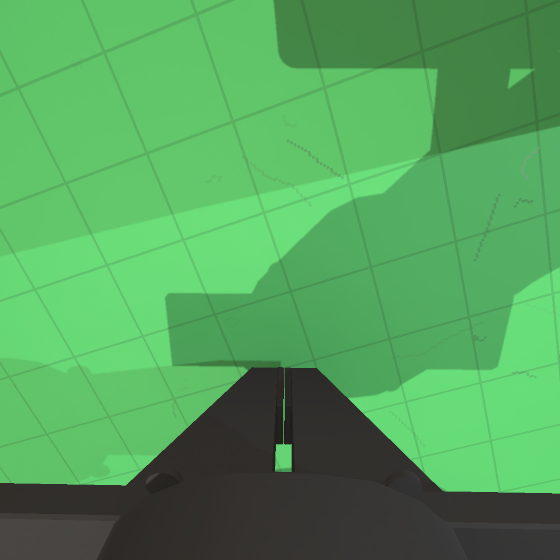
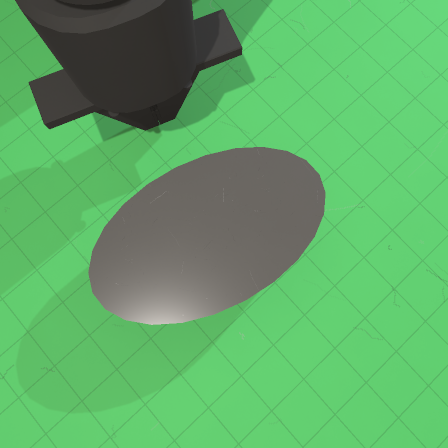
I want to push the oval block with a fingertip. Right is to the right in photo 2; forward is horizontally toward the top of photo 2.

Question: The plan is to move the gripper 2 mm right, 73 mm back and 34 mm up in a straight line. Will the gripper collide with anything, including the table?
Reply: Yes.
